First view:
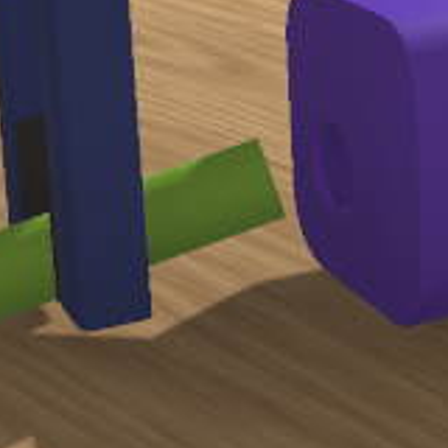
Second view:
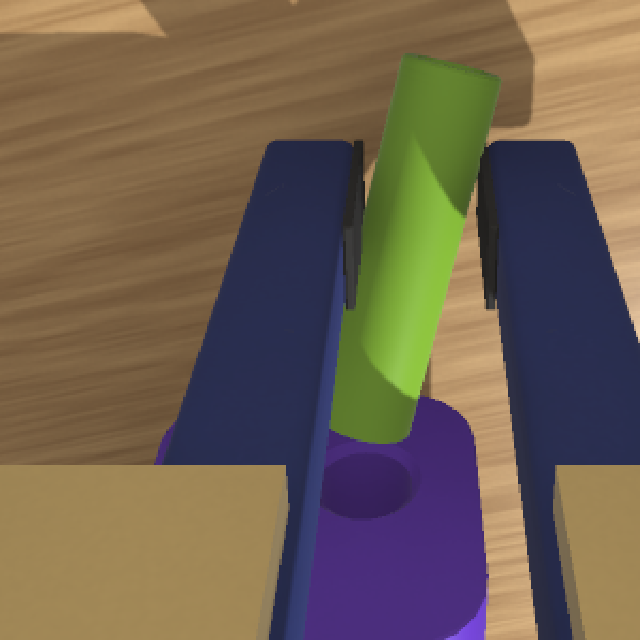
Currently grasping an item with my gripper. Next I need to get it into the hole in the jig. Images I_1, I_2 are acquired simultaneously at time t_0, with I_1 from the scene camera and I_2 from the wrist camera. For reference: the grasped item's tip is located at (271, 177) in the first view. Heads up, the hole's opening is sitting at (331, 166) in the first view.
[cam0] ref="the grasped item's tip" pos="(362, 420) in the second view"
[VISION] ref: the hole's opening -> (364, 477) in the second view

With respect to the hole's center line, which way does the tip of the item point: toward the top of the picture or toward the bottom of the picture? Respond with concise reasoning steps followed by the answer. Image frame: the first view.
Tip at (271, 177)
30 mm back along its center line: (96, 240)
If it were straight, that would be at (94, 209)
The difference has a component of 30.9 px toward the bottom of the picture
At about 6.32 px/mm, that's 30.9 / 6.32 = 4.9 mm
Its rear end leans asin(4.9 / 30) = 9° that way, so its tip points toward the top of the picture
=> Up
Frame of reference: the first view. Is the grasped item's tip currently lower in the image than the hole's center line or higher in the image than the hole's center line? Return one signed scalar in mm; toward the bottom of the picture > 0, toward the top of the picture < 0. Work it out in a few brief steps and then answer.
Tip at (271, 177), hole at (331, 166)
Gap along the axis ≈ 10.7 mm
Pushed straight in, it lands at (331, 166)
Its miss has a component of 0.0 px toward the bottom of the picture
Scale that way ≈ 6.13 px/mm
Offset = 0.0 / 6.13 = 0.0 mm
=> 0.0
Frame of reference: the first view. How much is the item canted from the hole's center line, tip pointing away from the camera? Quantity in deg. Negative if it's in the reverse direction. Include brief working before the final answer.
If it were straight, the item would be seen about 69° from end-on
It's seen about 88° from end-on
Its rear end leans 88 - 69 = 19° further from the camera, so its tip points nearer to the camera
=> -19
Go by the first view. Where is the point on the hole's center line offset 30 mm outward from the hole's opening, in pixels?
(158, 197)
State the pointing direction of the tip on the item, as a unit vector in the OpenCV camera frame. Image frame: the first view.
[0.94, -0.34, 0.01]
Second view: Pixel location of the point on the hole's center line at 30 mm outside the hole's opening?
(359, 305)
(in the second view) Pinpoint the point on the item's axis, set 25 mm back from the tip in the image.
(405, 253)
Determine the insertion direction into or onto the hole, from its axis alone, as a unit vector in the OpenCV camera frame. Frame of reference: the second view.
[0.00, 0.89, 0.45]
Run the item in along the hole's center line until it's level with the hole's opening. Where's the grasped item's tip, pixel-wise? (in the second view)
(364, 477)
